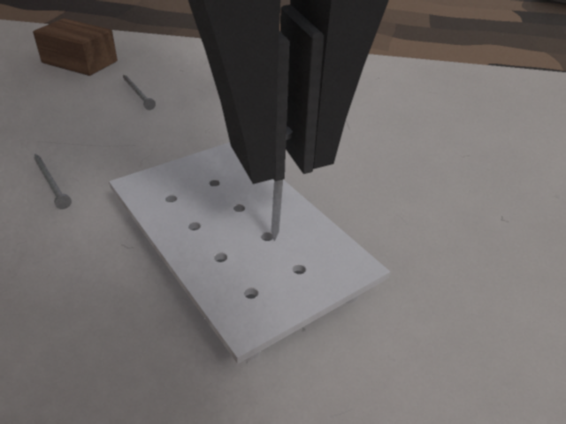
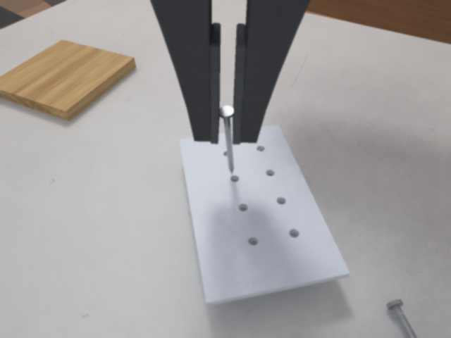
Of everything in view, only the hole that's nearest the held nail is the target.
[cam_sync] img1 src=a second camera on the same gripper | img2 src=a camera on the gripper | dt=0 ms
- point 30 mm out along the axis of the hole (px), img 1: (270, 114)
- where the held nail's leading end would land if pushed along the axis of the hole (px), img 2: (231, 174)

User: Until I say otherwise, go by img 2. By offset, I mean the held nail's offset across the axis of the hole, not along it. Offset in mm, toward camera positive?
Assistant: -1.9 mm
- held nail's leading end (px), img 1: (274, 240)

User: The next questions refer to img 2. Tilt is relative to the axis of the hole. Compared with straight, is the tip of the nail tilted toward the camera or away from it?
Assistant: The tip is tilted 4° away from the camera.

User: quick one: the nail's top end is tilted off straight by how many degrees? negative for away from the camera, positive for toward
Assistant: +4°
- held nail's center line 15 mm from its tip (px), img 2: (228, 141)
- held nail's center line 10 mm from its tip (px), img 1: (277, 202)
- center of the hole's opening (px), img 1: (267, 236)
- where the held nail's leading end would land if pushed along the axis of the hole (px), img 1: (274, 241)
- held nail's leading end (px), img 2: (231, 173)
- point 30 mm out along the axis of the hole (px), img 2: (234, 100)
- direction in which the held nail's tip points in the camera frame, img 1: [-0.06, 0.81, 0.58]
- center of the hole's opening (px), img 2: (234, 178)
